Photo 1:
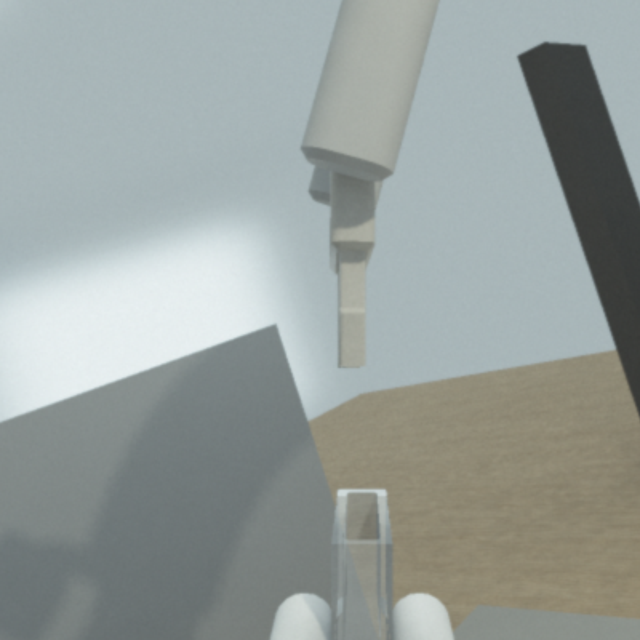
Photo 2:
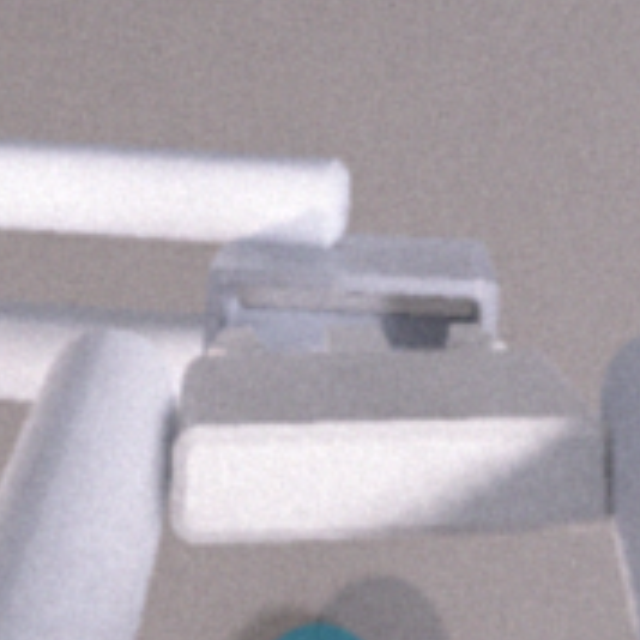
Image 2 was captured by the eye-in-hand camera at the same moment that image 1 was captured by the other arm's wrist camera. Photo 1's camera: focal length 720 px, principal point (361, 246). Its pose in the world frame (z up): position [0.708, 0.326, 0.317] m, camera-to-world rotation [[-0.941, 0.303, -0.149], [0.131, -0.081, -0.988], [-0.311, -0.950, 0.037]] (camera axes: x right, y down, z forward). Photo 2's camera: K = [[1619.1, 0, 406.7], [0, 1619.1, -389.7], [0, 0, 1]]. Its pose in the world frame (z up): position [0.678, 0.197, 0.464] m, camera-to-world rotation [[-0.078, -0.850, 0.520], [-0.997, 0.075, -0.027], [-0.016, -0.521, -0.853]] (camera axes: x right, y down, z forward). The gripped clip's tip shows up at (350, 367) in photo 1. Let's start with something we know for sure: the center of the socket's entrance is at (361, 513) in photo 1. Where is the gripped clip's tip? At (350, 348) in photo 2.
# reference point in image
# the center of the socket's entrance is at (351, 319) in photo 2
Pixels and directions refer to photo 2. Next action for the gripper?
Tilt the gripped clip's tail end 6 degrees left, pivoting on its tip. Roll it 3 degrees clockwise, as seen from its tail end. Move the gripped clip 0.5 mm left and 1.9 mm down in the image. Then guide it straight in.
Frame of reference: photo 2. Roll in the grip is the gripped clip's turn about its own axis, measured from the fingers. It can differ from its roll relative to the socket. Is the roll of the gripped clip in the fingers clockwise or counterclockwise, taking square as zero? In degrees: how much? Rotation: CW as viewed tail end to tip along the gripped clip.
0 degrees
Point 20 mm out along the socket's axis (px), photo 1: (361, 391)
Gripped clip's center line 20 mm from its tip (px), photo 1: (350, 251)
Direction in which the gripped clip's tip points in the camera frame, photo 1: [0.00, 0.98, -0.18]
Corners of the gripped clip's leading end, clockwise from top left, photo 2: (222, 326), (477, 322), (477, 370), (221, 375)
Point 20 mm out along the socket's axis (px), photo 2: (345, 361)
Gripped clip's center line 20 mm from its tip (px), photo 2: (370, 403)
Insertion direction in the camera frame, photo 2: [-0.01, 0.23, 0.97]
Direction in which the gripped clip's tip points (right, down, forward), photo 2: [-0.11, 0.23, 0.97]
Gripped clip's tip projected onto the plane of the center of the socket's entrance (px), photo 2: (356, 299)
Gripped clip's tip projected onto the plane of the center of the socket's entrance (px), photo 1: (350, 512)
